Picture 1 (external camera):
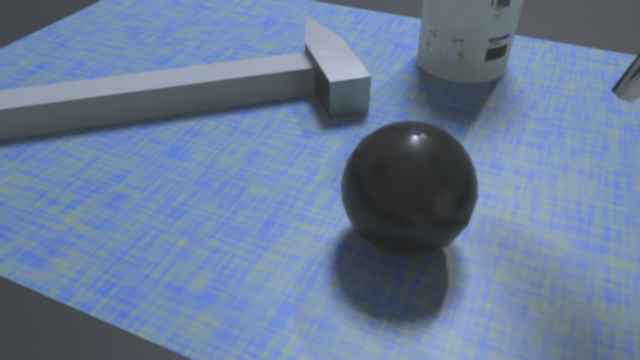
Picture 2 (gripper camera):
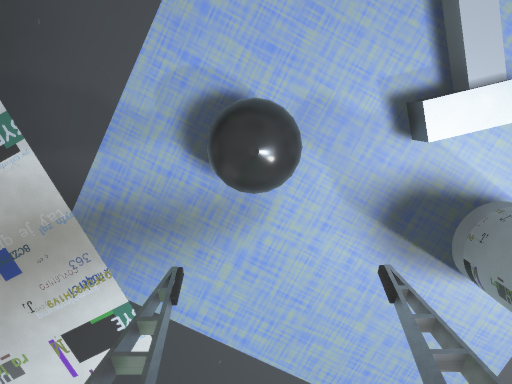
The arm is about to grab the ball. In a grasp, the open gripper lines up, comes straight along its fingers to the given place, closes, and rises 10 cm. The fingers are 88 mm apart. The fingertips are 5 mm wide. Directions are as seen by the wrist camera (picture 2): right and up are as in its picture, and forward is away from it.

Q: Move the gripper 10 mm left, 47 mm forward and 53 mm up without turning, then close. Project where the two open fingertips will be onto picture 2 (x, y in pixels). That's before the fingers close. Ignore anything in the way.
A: (182, 161) and (333, 160)

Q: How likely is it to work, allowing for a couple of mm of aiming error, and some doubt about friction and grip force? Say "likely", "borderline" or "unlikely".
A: likely

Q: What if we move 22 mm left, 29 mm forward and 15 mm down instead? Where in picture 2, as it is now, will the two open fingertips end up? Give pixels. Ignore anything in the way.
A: (152, 286) and (317, 284)

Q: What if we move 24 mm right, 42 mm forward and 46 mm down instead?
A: (240, 336) and (396, 335)
